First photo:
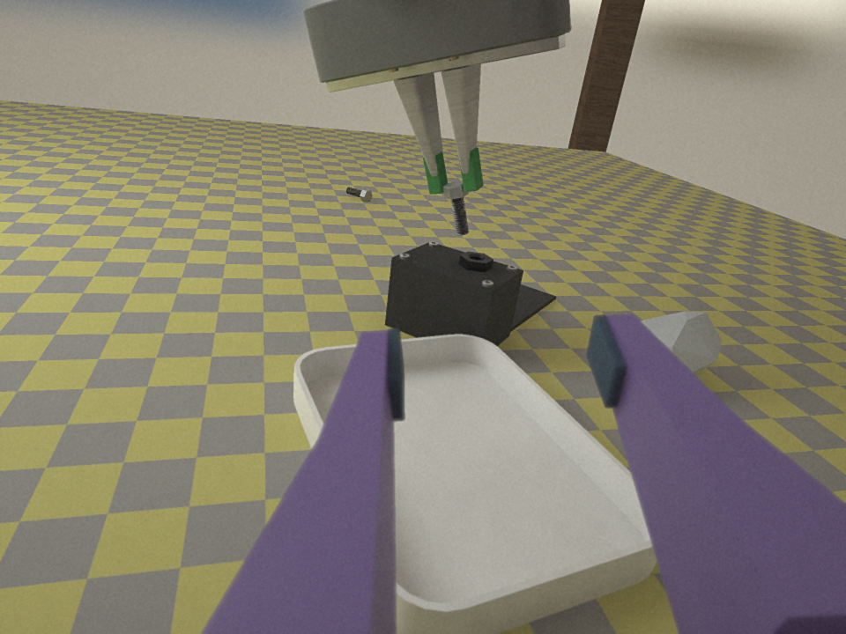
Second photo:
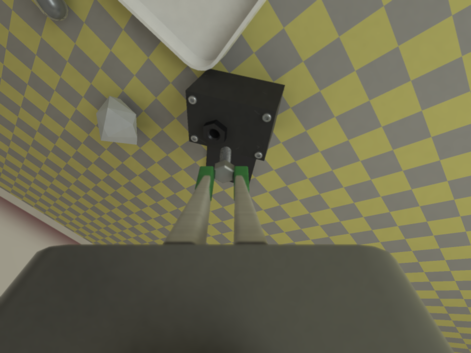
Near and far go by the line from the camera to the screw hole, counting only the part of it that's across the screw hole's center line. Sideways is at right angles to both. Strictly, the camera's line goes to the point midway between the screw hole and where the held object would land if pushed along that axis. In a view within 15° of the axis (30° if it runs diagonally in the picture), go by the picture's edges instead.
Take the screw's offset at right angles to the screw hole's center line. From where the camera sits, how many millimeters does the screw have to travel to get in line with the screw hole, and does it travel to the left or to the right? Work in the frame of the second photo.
14 mm, to the left
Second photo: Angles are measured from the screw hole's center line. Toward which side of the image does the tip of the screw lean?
Left
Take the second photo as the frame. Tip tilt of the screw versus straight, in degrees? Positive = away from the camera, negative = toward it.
+14°
